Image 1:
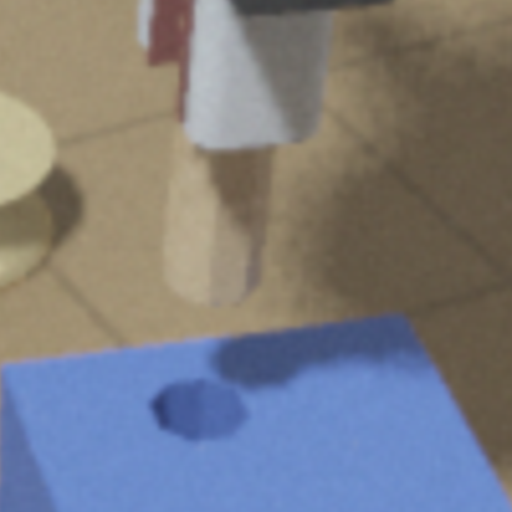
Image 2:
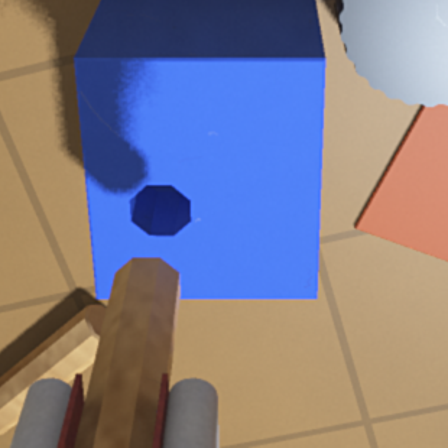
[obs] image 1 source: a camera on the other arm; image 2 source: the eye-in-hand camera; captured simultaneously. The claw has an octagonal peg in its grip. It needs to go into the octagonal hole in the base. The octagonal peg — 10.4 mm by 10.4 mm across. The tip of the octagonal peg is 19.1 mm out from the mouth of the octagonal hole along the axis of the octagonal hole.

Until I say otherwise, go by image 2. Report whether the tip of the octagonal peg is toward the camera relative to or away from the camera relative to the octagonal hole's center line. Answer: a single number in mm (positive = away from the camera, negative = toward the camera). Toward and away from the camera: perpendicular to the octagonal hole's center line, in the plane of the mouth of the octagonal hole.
0.0
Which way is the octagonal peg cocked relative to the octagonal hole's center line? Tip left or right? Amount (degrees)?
0°
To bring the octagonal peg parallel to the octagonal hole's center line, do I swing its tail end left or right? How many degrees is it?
0°
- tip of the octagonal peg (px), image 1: (211, 281)
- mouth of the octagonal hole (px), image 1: (199, 410)
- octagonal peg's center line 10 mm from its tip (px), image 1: (218, 209)
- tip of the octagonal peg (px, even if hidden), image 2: (148, 280)
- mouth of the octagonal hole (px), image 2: (160, 210)
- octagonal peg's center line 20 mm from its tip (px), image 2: (131, 375)
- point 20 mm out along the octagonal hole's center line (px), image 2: (147, 284)
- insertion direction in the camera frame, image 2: [0.00, -0.39, 0.92]
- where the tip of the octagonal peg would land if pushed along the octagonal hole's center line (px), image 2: (160, 210)
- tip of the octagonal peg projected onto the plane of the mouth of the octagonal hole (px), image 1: (199, 410)
